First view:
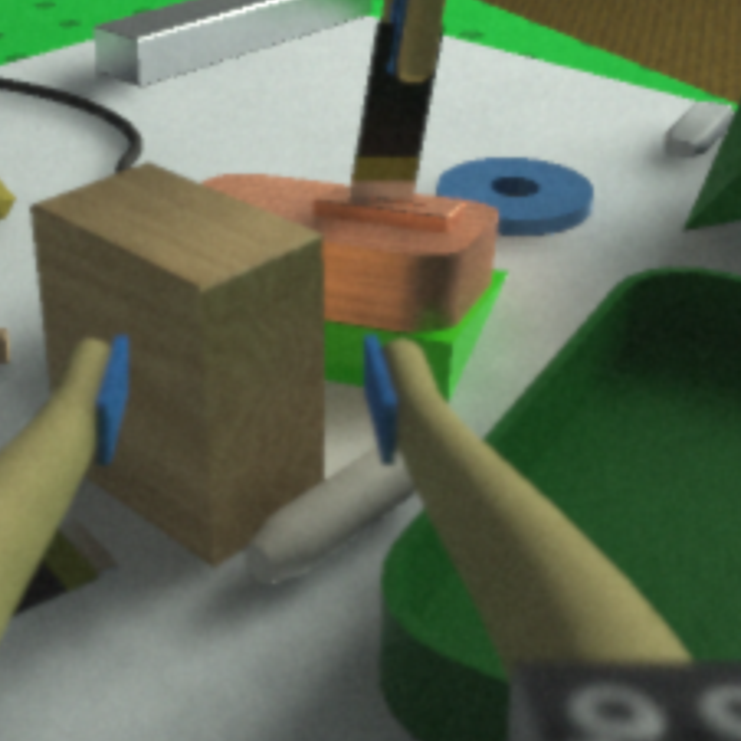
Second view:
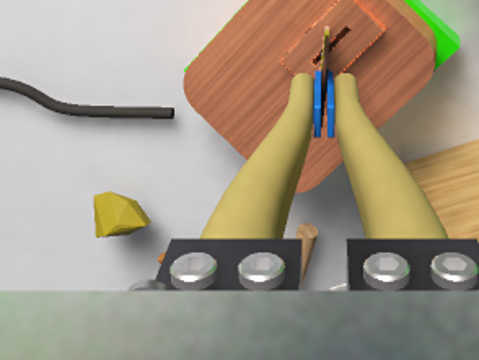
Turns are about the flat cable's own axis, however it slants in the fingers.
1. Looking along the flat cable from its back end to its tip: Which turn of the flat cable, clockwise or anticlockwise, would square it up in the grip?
Anticlockwise
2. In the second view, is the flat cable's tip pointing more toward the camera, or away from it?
Away
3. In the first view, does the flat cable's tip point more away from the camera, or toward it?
Away
